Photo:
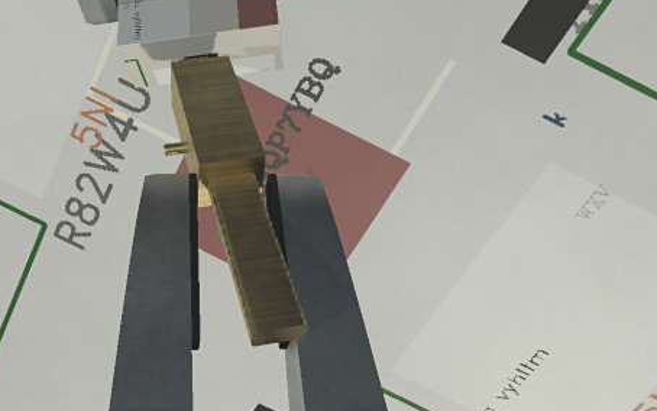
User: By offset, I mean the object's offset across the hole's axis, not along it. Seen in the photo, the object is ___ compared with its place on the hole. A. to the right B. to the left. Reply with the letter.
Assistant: B
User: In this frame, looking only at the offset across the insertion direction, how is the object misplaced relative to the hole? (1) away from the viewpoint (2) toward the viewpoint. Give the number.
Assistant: 2
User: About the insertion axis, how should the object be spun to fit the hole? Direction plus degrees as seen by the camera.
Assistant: CCW 12°
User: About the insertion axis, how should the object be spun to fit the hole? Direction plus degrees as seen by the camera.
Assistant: CCW 12°
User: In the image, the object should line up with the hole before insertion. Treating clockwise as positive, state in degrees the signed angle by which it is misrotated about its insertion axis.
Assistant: +12°
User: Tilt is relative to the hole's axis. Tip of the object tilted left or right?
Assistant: Left
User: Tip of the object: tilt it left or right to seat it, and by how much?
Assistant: Right by 9°
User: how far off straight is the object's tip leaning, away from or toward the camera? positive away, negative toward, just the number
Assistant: +16°
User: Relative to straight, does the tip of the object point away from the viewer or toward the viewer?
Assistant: away
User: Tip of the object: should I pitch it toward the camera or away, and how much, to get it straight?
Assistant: Toward, 16°
